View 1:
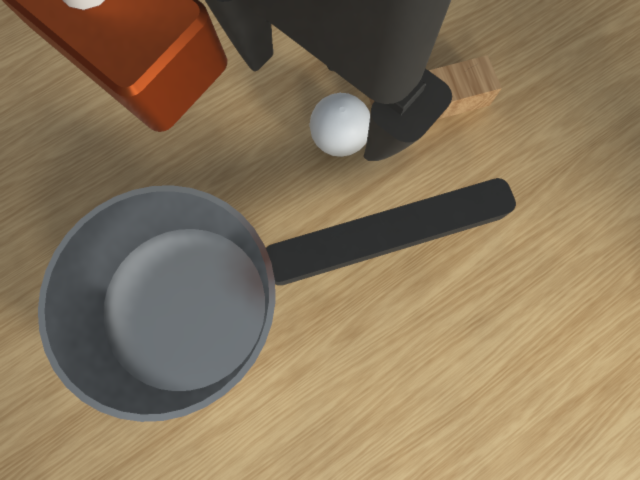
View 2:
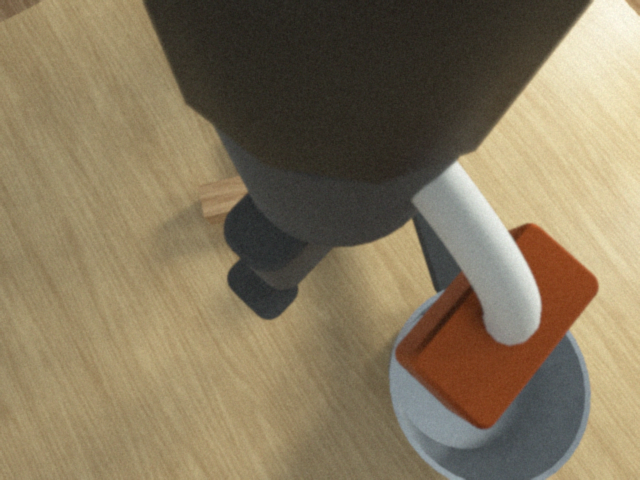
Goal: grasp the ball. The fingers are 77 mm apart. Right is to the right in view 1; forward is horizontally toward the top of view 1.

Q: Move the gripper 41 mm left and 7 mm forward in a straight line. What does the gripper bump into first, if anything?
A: Nothing
